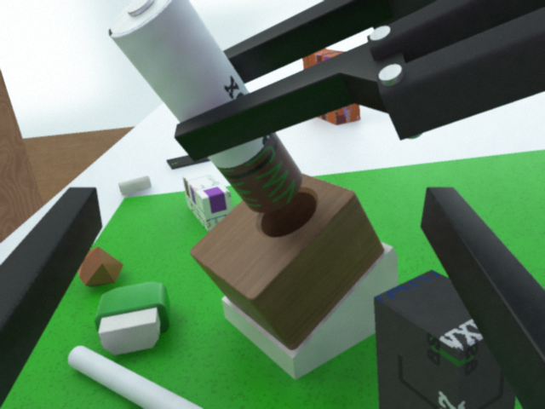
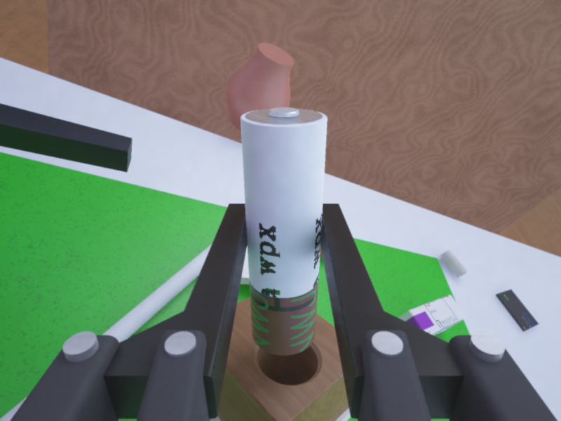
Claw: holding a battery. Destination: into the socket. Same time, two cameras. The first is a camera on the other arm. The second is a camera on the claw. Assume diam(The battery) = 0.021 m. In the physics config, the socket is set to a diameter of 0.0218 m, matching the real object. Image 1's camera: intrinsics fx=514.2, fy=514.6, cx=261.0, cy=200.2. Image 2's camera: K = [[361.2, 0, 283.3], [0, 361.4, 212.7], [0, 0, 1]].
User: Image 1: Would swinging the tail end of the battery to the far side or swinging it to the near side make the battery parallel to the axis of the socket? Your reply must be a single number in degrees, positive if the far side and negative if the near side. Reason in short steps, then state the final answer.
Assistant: Tip at (273, 188)
50 mm back along its center line: (188, 71)
If it were straight, that would be at (191, 59)
The difference has a component of 6.6 px to the near side
At about 1.1 px/mm, that's 6.6 / 1.1 = 6.0 mm
Its tail end leans asin(6.0 / 50) = 7° that way, so its tip points to the far side
Final answer: 7
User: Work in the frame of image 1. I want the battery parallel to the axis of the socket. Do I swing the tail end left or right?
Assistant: Right
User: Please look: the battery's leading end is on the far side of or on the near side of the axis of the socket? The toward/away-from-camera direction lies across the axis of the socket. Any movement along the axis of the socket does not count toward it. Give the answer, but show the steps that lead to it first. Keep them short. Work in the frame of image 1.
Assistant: Image 1: tip at (273, 188), socket at (286, 211)
Image 2: tip at (283, 330), socket at (288, 355)
Let g be the gap along the axis, d the offset away from image 1's camera, and s the offset to the right in image 1
s ≈ 0.7 mm
In image 1 it looks 8.7 mm out along the axis: 0.81 g + 0.58 d = 8.7
In image 2 it looks -2.9 mm across the axis (right is positive): 0.84 d + 0.54 s = -2.9
Solving: g = 13.5 mm, d = -3.9 mm
Final answer: Near side
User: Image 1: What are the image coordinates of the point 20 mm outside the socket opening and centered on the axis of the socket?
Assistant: (259, 169)
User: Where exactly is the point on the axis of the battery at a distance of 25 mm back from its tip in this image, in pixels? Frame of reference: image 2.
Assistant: (283, 268)
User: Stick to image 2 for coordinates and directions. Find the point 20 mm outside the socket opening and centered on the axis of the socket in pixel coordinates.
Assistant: (296, 312)
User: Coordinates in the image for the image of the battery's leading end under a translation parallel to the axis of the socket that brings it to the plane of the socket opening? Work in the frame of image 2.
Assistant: (278, 359)
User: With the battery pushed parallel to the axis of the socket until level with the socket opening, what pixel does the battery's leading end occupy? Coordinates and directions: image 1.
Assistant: (291, 215)
